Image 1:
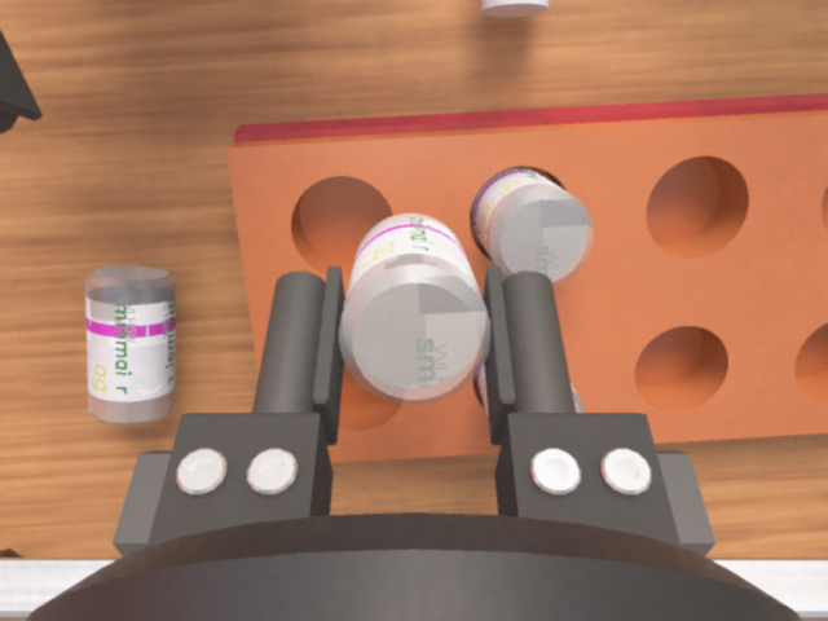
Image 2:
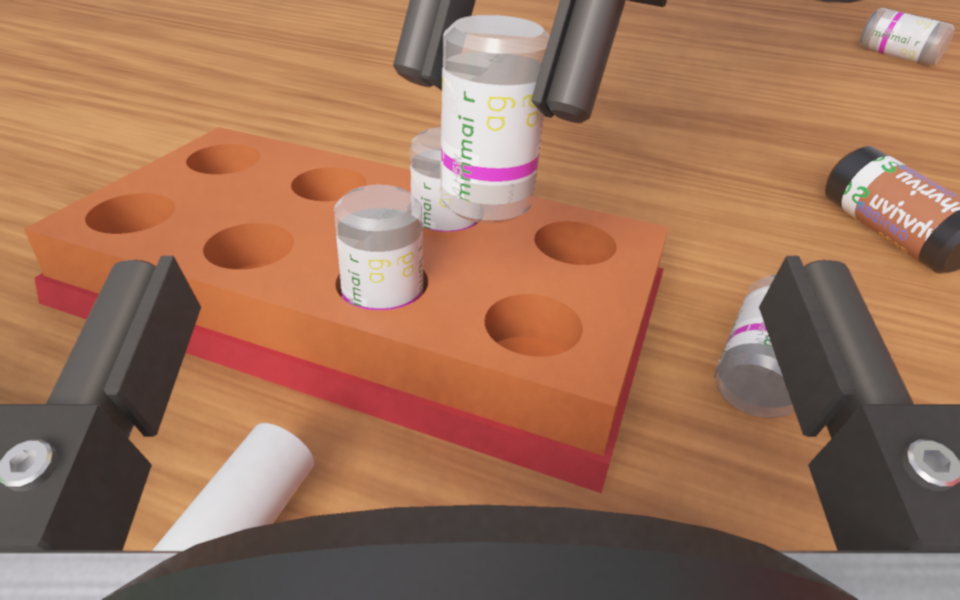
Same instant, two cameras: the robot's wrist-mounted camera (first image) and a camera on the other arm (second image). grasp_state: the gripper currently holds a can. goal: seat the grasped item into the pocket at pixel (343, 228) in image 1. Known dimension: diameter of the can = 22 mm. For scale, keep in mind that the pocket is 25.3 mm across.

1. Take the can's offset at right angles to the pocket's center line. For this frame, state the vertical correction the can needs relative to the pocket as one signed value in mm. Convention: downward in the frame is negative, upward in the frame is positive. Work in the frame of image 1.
+1 mm

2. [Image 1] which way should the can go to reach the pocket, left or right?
left
